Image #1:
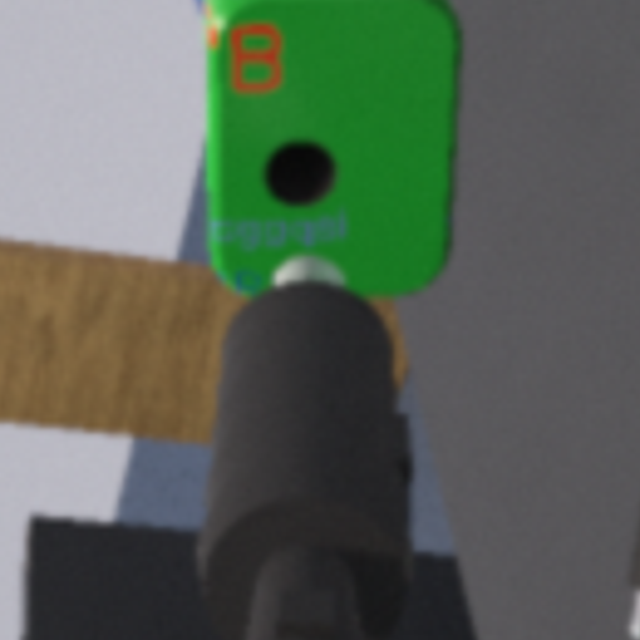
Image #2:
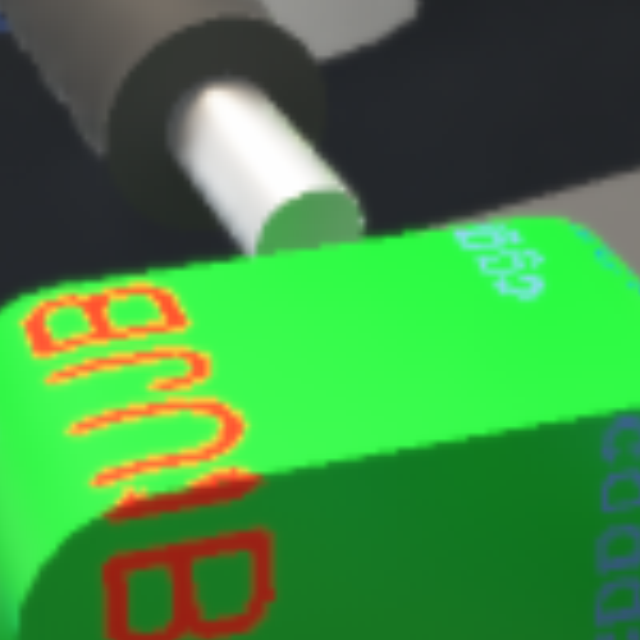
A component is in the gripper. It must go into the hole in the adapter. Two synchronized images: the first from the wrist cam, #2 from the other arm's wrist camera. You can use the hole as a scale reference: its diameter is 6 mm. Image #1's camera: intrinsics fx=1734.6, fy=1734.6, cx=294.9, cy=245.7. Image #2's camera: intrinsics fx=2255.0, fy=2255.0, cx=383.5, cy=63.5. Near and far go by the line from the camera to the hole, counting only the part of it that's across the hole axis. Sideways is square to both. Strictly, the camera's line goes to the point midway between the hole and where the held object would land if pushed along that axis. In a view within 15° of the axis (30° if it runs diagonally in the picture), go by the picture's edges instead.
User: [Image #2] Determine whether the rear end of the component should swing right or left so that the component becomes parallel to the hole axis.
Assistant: right

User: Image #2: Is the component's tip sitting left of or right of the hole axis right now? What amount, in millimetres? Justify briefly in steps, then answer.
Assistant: Leading end at (310,239), hole at (340,403)
Gap along the axis ≈ 14.6 mm
Pushed straight in, it lands at (415,385)
Its miss has a component of 72.4 px right
Scale that way ≈ 24.48 px/mm
Offset = 72.4 / 24.48 = 3.0 mm
So: 3.0 mm right

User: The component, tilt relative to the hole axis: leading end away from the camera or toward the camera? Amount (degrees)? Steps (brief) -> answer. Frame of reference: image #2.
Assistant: Leading end at (310,239)
20 mm back along its center line: (171,67)
If it were straight, that would be at (202,87)
The difference has a component of 35.3 px toward the camera
At about 16.62 px/mm, that's 35.3 / 16.62 = 2.1 mm
Its rear end leans asin(2.1 / 20) = 6° that way, so its leading end points away from the camera
So: 6° away
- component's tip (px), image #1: (308,289)
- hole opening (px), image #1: (300,174)
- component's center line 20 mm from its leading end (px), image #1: (307,406)
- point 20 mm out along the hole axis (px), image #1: (317,284)
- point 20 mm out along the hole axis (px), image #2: (213,207)
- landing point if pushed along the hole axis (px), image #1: (296,209)
